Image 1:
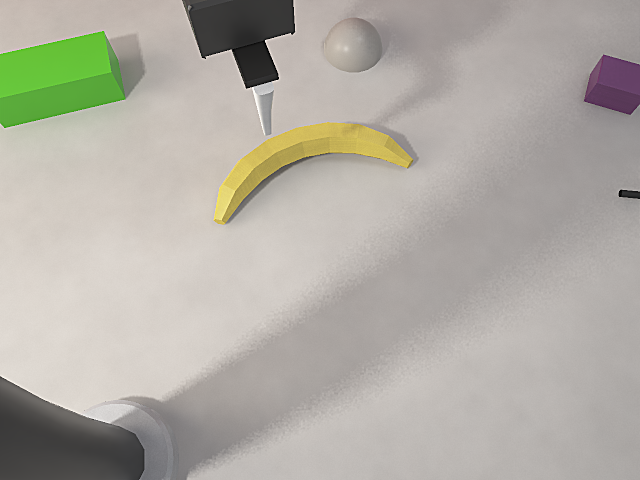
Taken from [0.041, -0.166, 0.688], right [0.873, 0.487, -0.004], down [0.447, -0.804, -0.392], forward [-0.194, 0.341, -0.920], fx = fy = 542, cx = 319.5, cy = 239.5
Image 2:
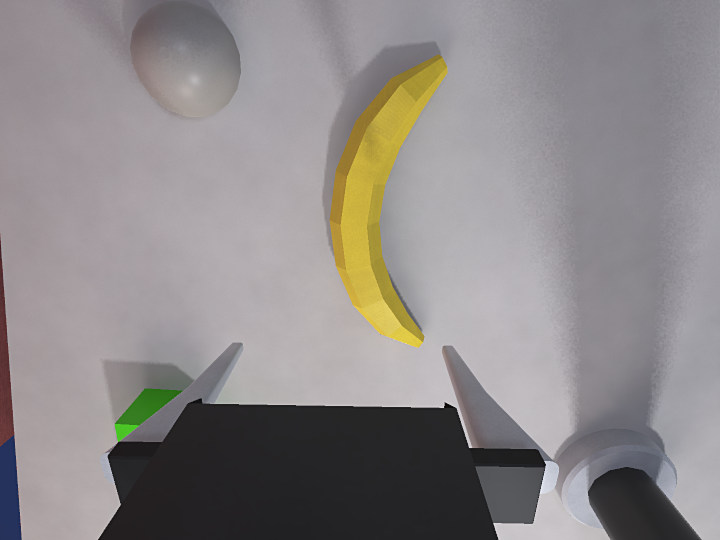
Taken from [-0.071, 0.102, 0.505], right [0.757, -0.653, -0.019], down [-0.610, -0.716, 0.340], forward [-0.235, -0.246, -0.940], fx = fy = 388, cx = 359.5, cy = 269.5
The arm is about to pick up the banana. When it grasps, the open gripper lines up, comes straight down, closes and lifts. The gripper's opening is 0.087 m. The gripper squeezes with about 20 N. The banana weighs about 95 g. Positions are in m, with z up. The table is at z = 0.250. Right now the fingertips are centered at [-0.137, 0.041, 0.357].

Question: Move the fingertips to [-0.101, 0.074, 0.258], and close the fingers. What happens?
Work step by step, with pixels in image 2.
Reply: Open fingertips: [291, 198] and [428, 200]
Their height above the table: 0.008 m
Way in: clear.
The fingers overlap it by 0.019 m from their tips.
Width at the pads: 0.031 m
Once gripped, the pads press on it about 10° from head-on.
Weight: about 95 g
Center of mass: [373, 220], 0.016 m horizontally from the middle of where it's gripped
The pads can hold that.
Answer: It's held firmly, and lifts cleanly.

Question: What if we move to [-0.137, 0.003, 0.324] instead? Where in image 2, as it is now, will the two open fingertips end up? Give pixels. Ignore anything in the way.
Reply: [313, 361] and [473, 364]

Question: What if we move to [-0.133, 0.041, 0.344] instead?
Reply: [257, 327] and [443, 330]

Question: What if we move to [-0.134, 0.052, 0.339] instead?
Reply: [243, 308] and [426, 311]

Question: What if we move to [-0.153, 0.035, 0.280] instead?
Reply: [269, 303] and [405, 305]

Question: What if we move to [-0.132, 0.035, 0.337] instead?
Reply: [272, 326] and [451, 329]

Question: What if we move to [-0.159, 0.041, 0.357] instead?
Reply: [210, 373] and [403, 376]

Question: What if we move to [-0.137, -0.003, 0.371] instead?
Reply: [307, 430] and [509, 434]

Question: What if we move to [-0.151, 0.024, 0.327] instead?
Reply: [266, 353] and [429, 355]
